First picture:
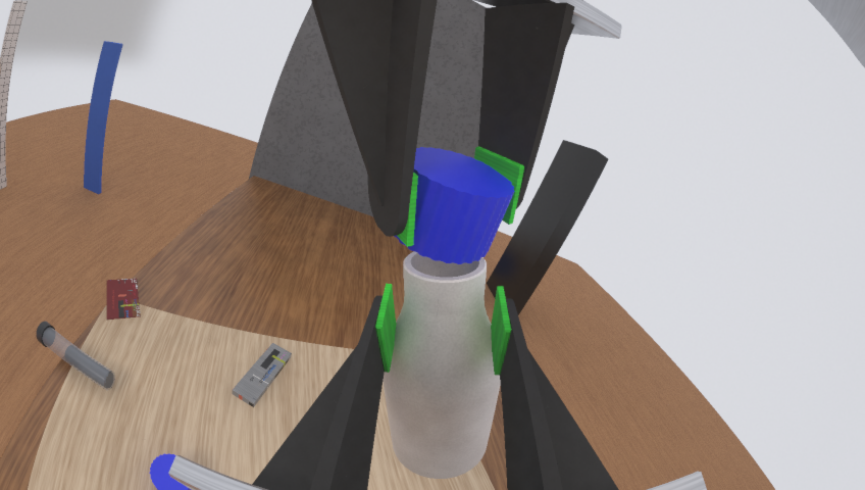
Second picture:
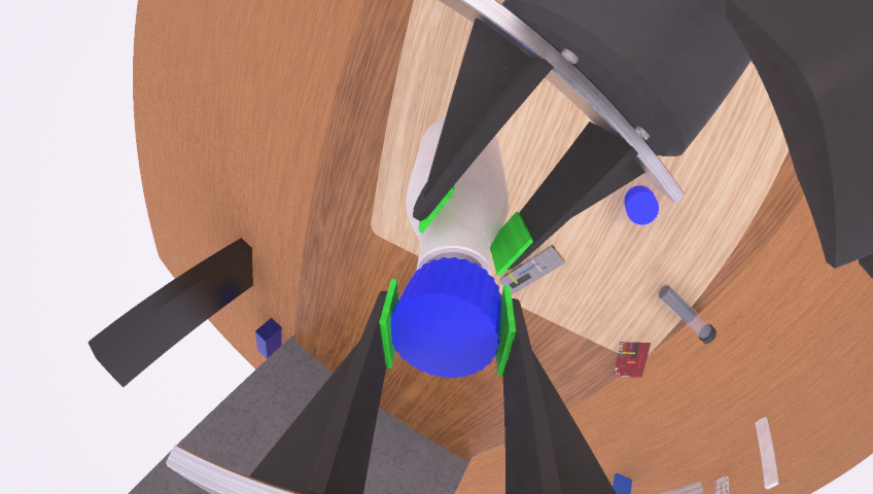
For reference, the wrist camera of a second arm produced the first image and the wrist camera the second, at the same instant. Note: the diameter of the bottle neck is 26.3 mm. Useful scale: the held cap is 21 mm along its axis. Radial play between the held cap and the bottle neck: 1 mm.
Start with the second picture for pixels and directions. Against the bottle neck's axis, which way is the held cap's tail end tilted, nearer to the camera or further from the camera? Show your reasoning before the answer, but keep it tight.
If it were straight, the held cap would be seen about 52° from end-on
It's seen about 35° from end-on
Its tail end leans 52 - 35 = 17° nearer to the camera, so its leading end points further from the camera
Answer: Nearer
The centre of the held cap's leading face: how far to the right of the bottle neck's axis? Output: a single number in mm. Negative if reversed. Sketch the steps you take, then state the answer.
Leading end at (453, 300), bottle neck at (453, 274)
Gap along the axis ≈ 9.4 mm
Pushed straight on, it lands at (455, 279)
Its miss has a component of 1.7 px to the right
Scale that way ≈ 2.83 px/mm
Offset = 1.7 / 2.83 = 0.6 mm
Answer: 0.6
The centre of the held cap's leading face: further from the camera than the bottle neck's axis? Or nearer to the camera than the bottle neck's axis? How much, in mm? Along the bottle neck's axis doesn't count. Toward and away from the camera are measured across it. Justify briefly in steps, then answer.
The second picture: leading end at (453, 300), bottle neck at (453, 274)
The first picture: leading end at (439, 230), bottle neck at (445, 261)
Let g be the gap along the axis, d the offset away from the second picture's camera, and s the offset to the right in the second picture
s ≈ 0.6 mm
In the second picture it looks 8.7 mm out along the axis: 0.74 g + 0.67 d = 8.7
In the first picture it looks -1.9 mm across the axis (right is positive): -0.56 d - 0.83 s = -1.9
Solving: g = 9.5 mm, d = 2.5 mm
Answer: 2.5 mm further
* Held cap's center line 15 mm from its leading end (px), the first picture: (454, 187)
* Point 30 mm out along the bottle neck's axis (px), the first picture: (446, 164)
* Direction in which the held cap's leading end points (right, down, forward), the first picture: [-0.27, 0.80, 0.53]
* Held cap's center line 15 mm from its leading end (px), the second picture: (445, 327)
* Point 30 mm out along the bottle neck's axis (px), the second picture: (448, 349)
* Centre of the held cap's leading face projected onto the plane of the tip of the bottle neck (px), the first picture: (439, 258)
